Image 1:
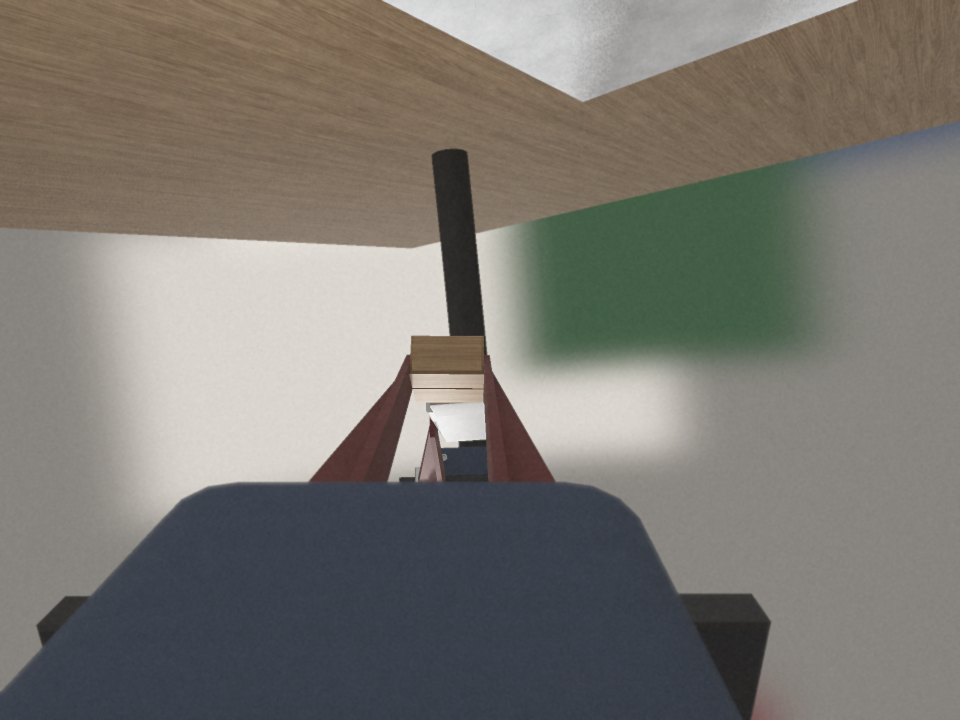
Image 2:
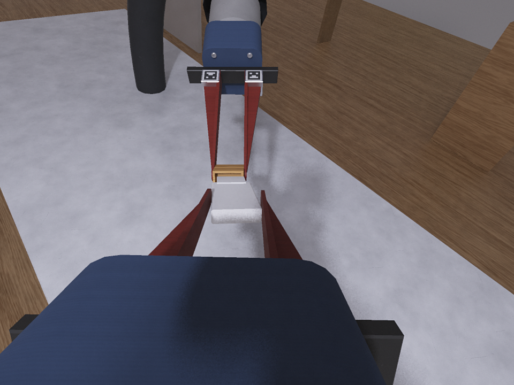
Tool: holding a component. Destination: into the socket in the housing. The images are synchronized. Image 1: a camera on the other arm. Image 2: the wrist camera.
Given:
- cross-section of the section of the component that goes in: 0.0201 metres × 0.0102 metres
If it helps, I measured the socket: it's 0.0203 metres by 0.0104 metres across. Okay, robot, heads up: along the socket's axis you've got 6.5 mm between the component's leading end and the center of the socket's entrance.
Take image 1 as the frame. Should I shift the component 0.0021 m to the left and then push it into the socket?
No. Tilt the component's back end 8° to the left and 3° toward the viewer, pivoting on its tip. Twist it 2° anticlockwise, as seen from its back end. Then make that move, and guide it straight in.
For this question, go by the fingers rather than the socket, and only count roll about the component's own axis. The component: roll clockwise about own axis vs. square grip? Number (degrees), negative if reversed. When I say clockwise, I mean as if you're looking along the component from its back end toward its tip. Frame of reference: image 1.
0
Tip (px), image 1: (455, 390)
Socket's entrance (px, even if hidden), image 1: (449, 384)
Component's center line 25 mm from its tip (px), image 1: (465, 410)
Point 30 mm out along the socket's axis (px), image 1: (452, 414)
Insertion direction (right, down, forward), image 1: [0.02, -0.44, -0.90]
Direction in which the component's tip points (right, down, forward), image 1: [-0.12, -0.37, -0.92]
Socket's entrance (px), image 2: (228, 179)
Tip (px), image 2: (230, 182)
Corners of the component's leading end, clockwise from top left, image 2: (217, 176), (243, 176), (242, 188), (217, 188)
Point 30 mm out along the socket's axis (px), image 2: (224, 191)
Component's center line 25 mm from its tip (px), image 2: (232, 194)
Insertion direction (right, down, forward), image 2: [-0.02, -0.30, 0.95]
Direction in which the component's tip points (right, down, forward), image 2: [-0.15, -0.36, 0.92]
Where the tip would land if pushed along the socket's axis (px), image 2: (230, 180)
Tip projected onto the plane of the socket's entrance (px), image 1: (455, 383)
